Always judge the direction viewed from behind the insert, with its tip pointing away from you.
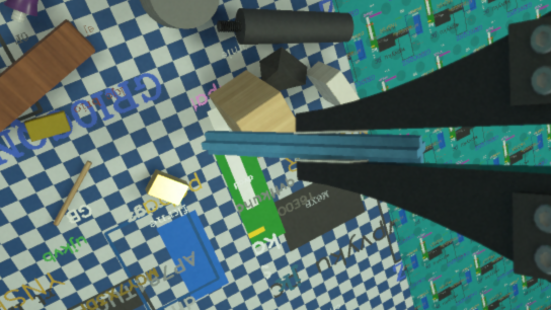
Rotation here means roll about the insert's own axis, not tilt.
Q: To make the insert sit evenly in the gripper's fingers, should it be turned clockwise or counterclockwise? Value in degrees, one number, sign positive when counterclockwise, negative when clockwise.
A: -17
